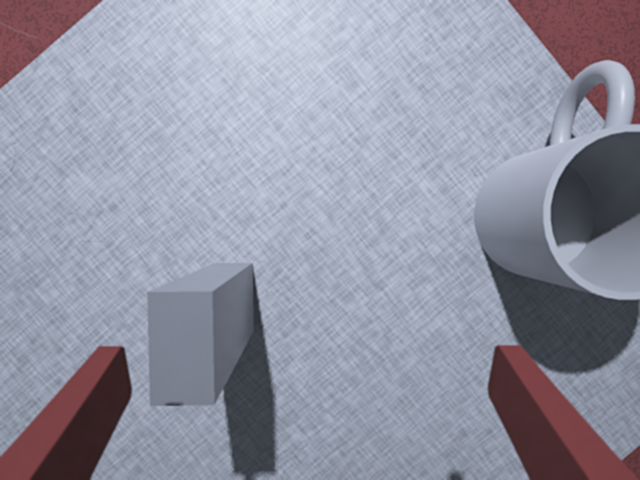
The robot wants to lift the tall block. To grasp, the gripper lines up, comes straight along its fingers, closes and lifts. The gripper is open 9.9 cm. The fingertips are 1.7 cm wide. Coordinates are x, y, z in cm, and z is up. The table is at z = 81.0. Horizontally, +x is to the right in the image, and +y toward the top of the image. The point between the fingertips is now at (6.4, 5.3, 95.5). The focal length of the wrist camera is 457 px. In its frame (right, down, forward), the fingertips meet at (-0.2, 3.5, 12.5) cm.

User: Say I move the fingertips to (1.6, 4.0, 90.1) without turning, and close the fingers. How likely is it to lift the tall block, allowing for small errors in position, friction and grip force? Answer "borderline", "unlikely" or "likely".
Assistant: likely

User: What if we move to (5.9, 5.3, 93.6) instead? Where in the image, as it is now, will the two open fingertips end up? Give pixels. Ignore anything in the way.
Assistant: (138, 349) and (453, 348)
